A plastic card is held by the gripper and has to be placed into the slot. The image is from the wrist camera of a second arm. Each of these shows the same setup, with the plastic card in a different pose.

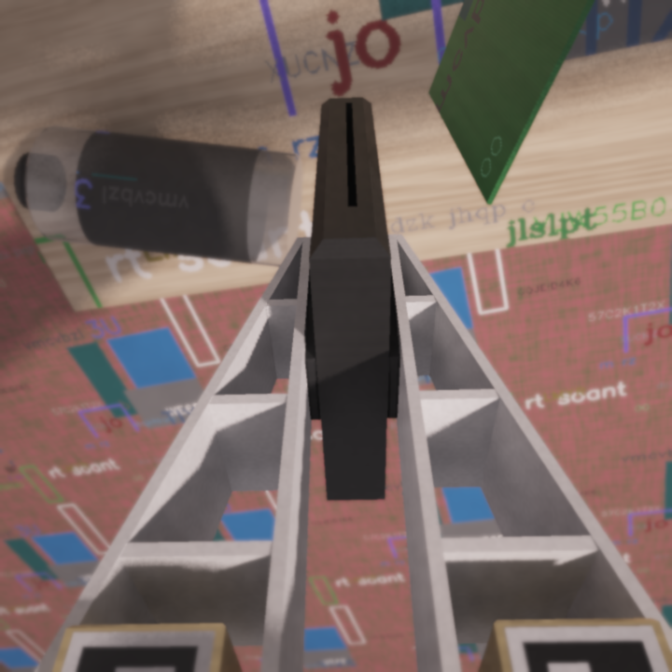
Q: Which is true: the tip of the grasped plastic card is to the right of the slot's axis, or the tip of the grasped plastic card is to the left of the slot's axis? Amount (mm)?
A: 20 mm right

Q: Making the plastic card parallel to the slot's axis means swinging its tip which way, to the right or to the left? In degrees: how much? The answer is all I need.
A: 19° right

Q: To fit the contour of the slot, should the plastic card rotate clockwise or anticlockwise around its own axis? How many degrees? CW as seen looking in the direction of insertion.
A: 3° clockwise

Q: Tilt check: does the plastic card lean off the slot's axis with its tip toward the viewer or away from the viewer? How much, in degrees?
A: 2° toward

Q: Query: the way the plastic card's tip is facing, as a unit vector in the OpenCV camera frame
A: [-0.29, 0.75, 0.59]

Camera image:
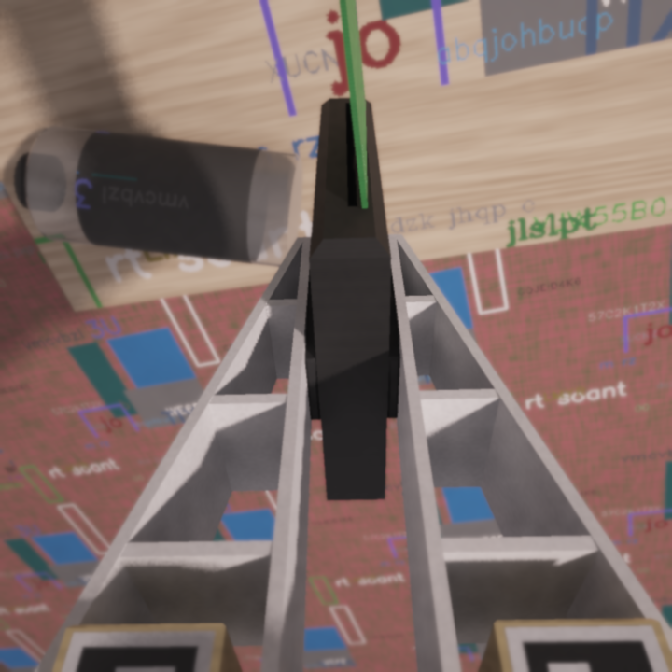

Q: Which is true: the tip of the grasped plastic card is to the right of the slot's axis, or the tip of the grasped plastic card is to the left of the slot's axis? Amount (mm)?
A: 3 mm right

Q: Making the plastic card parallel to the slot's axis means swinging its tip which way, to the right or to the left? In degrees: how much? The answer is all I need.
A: 5° left

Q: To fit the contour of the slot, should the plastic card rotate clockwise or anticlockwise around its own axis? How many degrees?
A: 2° anticlockwise

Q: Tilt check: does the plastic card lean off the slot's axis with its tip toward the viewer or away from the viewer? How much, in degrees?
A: 1° away

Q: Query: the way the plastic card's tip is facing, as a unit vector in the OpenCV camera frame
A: [0.13, 0.77, 0.63]

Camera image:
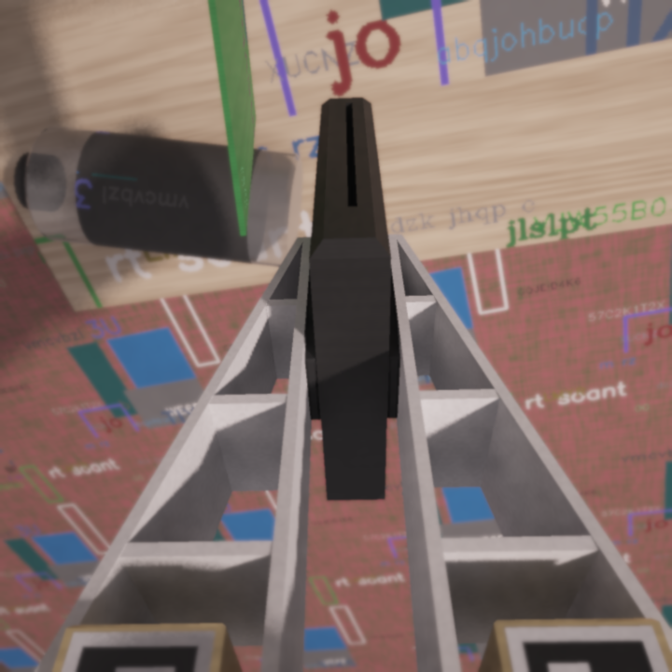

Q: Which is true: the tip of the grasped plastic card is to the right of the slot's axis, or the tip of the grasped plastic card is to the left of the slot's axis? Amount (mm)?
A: 20 mm left

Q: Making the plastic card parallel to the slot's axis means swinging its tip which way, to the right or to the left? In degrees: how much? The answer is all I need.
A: 1° right

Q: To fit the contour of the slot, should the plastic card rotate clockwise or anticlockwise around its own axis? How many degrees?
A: 5° clockwise

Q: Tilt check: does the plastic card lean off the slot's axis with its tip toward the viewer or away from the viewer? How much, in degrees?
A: 0°

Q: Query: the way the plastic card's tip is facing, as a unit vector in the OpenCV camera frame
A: [0.03, 0.78, 0.62]

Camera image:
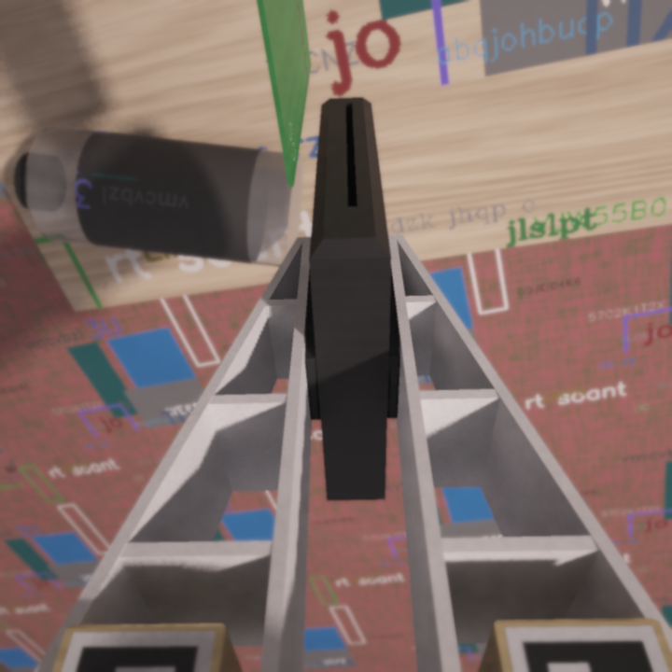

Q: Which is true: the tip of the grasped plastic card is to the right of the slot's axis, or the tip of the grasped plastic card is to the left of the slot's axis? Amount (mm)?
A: 9 mm left

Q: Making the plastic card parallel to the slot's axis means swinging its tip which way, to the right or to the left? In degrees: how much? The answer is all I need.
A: 4° left

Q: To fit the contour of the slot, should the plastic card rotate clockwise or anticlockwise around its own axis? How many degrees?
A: 2° anticlockwise

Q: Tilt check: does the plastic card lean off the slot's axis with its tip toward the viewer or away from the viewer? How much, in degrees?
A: 6° away

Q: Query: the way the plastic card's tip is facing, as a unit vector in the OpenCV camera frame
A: [0.10, 0.71, 0.69]

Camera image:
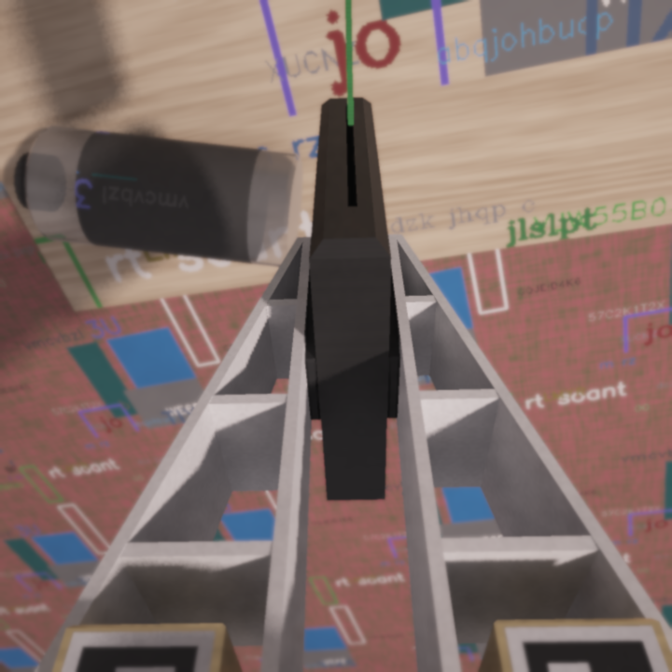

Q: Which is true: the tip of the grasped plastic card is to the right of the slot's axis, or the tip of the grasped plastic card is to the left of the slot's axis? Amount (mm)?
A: 0 mm

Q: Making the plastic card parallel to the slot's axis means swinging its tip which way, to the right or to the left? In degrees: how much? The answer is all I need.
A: 0°

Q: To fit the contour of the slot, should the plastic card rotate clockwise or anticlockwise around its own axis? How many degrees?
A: 0°

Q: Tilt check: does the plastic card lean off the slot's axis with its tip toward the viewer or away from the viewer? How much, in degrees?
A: 0°

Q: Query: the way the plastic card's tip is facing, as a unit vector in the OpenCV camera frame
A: [0.04, 0.78, 0.62]
